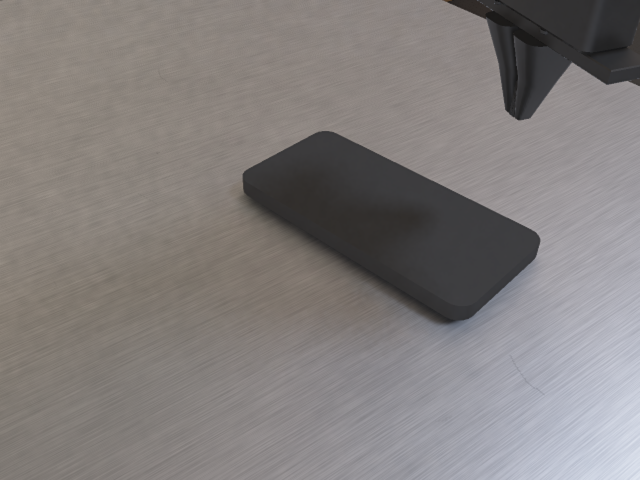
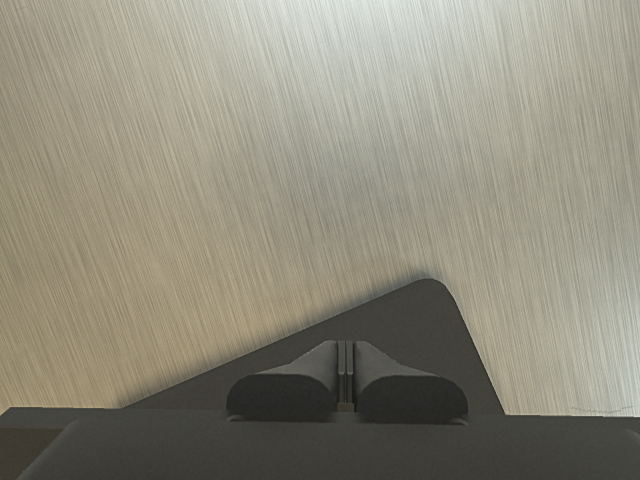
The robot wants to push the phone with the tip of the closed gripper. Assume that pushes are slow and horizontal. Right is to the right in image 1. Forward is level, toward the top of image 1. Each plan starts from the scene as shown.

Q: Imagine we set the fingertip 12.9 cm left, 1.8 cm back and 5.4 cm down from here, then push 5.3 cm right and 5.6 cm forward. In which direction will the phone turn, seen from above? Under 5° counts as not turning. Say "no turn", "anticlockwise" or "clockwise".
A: clockwise

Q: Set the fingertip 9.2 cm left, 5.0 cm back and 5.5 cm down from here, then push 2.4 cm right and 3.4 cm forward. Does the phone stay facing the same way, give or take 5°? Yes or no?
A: Yes

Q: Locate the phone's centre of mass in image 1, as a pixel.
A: (382, 211)
